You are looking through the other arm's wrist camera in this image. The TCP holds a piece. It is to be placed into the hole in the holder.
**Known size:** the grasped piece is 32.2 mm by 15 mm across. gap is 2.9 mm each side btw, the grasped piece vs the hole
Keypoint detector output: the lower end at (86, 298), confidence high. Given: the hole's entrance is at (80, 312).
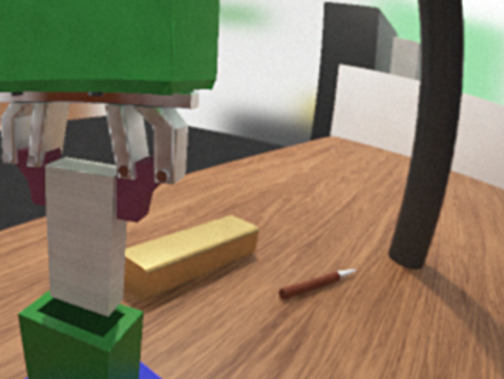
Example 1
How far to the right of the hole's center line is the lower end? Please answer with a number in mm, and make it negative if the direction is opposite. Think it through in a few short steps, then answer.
Lower end at (86, 298), hole at (80, 312)
Gap along the axis ≈ 4.0 mm
Pushed straight in, it lands at (86, 305)
Its miss has a component of 6.1 px to the right
Scale that way ≈ 2.06 px/mm
Offset = 6.1 / 2.06 = 3.0 mm
Answer: 3.0

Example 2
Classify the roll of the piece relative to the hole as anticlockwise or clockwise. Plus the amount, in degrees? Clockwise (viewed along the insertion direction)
3° anticlockwise

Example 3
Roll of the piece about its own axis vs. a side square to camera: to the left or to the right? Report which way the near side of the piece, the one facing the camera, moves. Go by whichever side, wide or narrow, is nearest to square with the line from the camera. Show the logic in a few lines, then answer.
Across its lower end, its midline runs from (58, 289) to (115, 308)
Square to the camera, that would run from (53, 298) to (119, 298)
So it's rolled about 31° to the left
Answer: Left

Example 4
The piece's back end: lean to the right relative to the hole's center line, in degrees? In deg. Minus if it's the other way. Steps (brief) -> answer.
Lower end at (86, 298)
50 mm back along its center line: (86, 202)
If it were straight, that would be at (84, 201)
The difference has a component of 2.3 px to the right
At about 2.33 px/mm, that's 2.3 / 2.33 = 1.0 mm
Its back end leans asin(1.0 / 50) = 1° that way, so its lower end points to the left
Answer: 1

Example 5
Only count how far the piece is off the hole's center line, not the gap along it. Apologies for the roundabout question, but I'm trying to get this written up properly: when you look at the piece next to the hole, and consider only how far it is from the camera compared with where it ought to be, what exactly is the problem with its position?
It's too far from the camera

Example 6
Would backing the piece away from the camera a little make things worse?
Yes
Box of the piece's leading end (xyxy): [50, 282, 122, 317]
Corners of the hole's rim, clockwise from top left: (36, 310), (61, 291), (125, 313), (103, 337)
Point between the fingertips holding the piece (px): (87, 208)
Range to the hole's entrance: 19.3 cm
